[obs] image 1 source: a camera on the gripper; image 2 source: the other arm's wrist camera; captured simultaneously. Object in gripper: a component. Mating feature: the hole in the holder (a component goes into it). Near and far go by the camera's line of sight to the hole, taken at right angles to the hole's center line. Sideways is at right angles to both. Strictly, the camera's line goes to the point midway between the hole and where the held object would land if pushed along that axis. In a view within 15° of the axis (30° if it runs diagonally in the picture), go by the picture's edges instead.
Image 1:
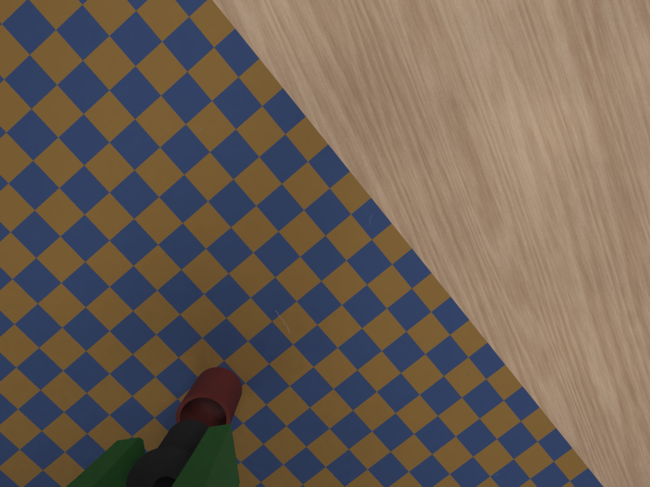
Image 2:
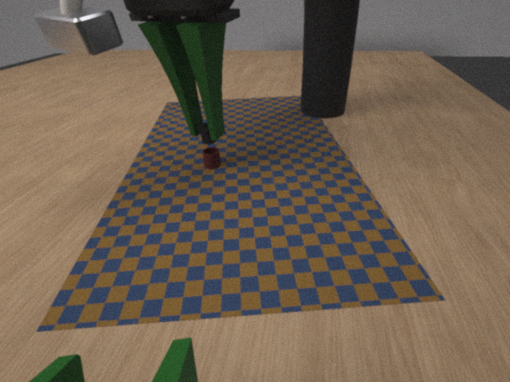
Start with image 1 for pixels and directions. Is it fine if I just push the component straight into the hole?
Yes. It's lined up and straight, so slide it straight in.
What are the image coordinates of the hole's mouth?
(203, 418)
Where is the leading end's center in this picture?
(191, 442)
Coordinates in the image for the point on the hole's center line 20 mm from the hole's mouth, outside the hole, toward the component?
(180, 462)
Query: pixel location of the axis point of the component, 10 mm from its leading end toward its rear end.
(178, 467)
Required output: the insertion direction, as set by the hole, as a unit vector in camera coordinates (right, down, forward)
[-0.03, -0.15, 0.99]
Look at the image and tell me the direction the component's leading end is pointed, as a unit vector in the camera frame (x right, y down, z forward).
[-0.03, -0.13, 0.99]
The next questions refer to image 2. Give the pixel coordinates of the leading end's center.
(209, 141)
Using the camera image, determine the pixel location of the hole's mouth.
(210, 150)
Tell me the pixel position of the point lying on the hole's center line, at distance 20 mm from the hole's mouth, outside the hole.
(208, 134)
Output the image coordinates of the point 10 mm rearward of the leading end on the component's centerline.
(208, 132)
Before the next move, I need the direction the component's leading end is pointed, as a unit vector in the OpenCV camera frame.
[0.03, 0.81, 0.59]
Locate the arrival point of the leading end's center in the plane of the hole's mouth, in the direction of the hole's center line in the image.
(210, 150)
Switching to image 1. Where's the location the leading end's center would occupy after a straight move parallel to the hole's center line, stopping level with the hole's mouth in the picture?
(203, 418)
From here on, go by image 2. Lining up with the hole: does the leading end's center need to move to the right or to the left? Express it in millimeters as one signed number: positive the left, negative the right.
0
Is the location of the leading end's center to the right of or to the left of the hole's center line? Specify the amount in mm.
0 mm
